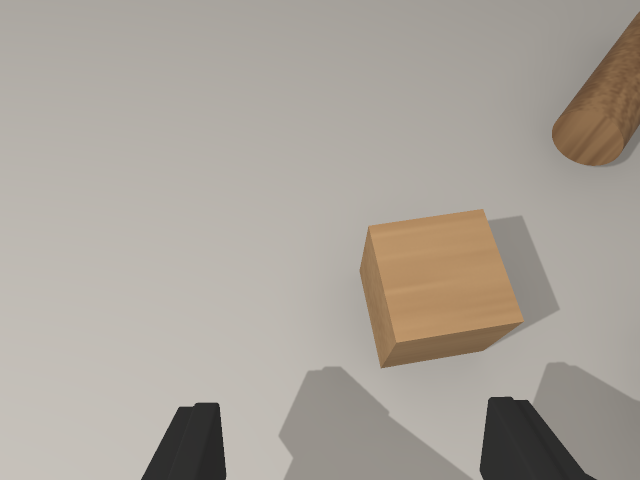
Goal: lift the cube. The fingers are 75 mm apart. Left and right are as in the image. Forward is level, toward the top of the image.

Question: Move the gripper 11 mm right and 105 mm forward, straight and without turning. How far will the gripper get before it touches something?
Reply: About 36 mm

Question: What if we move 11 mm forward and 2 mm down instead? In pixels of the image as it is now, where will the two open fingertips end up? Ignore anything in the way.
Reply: [227, 402] and [475, 397]

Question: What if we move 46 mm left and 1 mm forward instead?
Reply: [64, 437] and [324, 432]

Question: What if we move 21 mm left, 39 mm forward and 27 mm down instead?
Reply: [189, 331] and [388, 327]

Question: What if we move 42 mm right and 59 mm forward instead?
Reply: [361, 254] and [578, 251]
